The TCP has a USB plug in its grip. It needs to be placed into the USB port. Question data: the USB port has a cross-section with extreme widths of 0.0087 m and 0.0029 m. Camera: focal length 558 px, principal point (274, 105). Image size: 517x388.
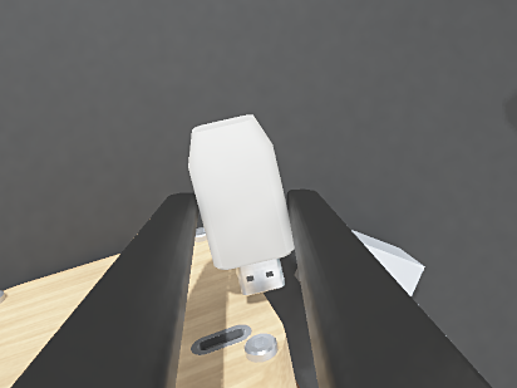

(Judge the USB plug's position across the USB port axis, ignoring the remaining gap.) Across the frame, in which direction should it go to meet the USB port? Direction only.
left
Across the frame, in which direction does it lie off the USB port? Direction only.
right
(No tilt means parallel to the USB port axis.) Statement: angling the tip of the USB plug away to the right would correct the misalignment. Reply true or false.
false
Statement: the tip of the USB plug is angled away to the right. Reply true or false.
true
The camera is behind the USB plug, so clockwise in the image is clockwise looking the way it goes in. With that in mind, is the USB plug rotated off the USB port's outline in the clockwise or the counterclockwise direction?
It's rotated off in the clockwise direction.
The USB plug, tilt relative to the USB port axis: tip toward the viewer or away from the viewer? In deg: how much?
toward, 1°
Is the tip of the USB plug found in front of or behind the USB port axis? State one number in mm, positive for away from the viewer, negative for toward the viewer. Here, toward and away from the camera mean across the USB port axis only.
5.7
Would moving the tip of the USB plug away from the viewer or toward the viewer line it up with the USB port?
toward
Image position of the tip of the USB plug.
(263, 289)
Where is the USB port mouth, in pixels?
(221, 339)
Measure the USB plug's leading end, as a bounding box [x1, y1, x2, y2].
[242, 282, 285, 296]
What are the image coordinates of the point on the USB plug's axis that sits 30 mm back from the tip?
(226, 136)
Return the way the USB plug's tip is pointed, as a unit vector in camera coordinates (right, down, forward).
[0.22, 0.96, 0.19]
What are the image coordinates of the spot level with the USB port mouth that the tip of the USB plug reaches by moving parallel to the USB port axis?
(267, 308)
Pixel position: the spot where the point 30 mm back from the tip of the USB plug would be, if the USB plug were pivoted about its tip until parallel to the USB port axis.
(230, 135)
